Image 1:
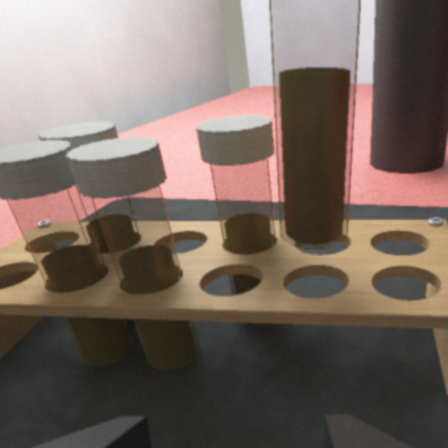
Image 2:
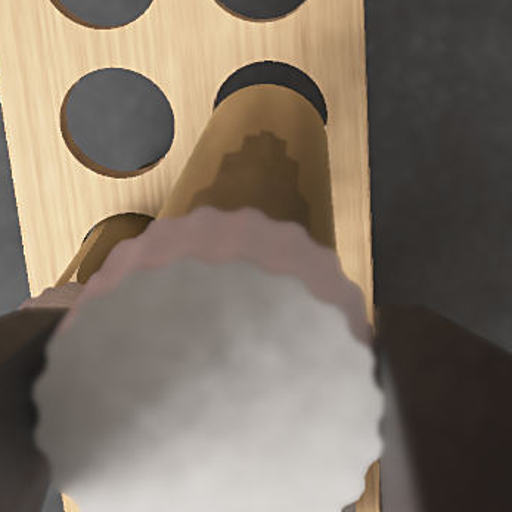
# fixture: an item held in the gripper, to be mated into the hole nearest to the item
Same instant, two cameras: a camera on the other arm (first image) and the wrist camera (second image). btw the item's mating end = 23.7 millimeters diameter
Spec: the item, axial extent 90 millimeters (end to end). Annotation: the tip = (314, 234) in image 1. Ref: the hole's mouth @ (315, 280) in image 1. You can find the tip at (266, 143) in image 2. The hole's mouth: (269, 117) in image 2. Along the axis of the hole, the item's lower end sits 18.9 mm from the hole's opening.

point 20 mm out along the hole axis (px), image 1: (314, 231)
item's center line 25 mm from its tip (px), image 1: (314, 162)
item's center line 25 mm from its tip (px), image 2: (258, 183)
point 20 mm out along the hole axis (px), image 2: (262, 145)
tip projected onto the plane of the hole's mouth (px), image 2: (272, 117)
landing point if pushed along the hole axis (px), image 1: (315, 281)
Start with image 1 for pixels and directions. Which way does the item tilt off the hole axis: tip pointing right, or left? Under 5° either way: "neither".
neither
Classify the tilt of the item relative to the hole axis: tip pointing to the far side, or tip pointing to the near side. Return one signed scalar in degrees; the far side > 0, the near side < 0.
1
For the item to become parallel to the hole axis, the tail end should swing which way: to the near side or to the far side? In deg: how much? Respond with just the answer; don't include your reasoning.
far side, 1°
